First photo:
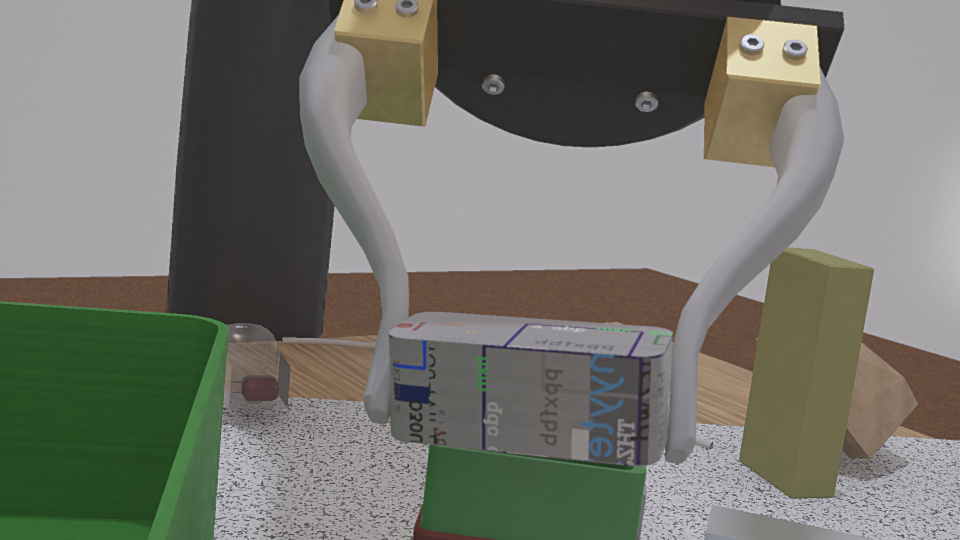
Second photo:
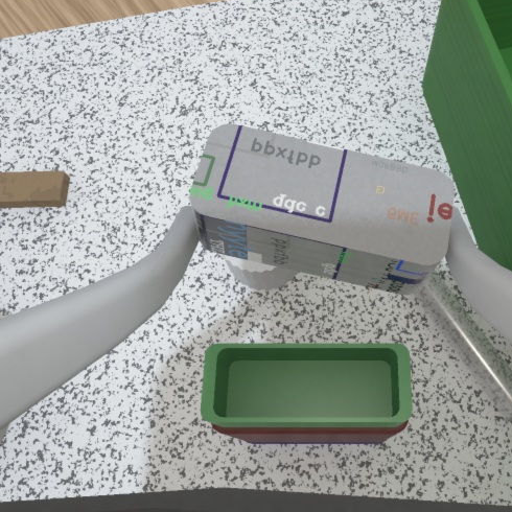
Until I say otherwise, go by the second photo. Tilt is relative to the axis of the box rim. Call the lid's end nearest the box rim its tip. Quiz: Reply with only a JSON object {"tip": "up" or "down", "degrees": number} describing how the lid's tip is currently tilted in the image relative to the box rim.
{"tip": "down", "degrees": 2}
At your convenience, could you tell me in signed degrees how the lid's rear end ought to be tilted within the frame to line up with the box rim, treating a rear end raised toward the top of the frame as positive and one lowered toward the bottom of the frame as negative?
-2°
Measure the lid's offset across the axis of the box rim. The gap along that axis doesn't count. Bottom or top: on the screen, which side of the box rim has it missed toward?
top
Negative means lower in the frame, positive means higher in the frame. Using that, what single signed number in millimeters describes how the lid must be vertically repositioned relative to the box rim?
-26.1 mm
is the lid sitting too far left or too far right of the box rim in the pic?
too far right
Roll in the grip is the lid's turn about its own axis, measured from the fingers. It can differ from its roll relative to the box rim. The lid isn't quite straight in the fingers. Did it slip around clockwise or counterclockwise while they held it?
It slipped around clockwise, 11 degrees.
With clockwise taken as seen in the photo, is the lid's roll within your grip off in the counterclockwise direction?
No
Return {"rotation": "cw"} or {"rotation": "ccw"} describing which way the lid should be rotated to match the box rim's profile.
{"rotation": "ccw"}
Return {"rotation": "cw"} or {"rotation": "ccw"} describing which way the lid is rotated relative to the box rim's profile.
{"rotation": "cw"}
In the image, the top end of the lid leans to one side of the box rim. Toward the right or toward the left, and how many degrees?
Toward the right, 6°
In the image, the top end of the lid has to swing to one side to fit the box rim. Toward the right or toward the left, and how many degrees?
Toward the left, 6°
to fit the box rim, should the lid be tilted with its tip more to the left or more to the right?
right
